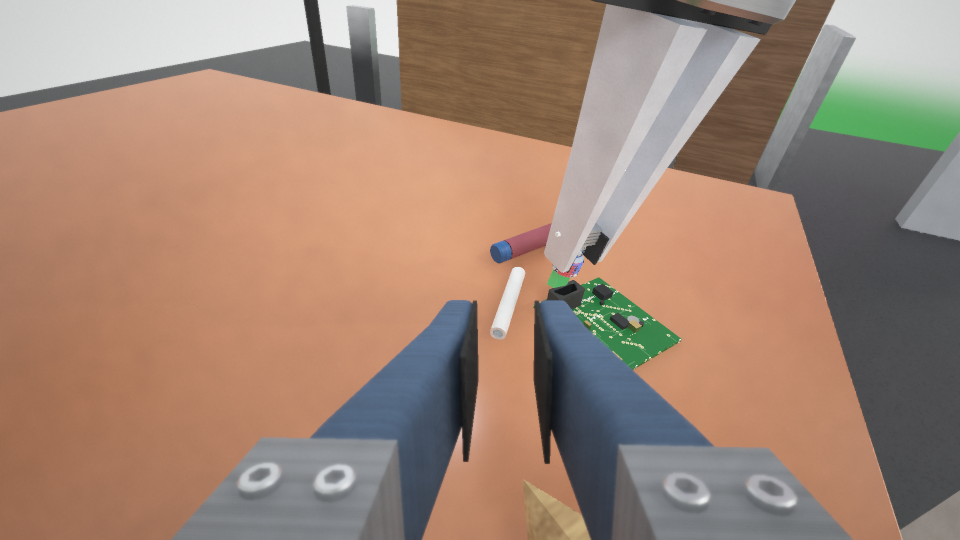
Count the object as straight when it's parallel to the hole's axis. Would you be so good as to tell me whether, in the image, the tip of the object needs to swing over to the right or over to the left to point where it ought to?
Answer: It needs to swing 10° over to the right.

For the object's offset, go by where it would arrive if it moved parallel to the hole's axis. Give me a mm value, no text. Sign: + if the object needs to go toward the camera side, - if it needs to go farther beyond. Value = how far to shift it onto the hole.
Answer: -8.1

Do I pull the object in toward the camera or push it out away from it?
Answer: Push it out away from the camera, 8.1 mm.

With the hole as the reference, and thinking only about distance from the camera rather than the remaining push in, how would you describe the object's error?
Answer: Closer to the camera than the target

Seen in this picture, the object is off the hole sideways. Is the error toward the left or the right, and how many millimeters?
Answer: Toward the left, 6.1 mm
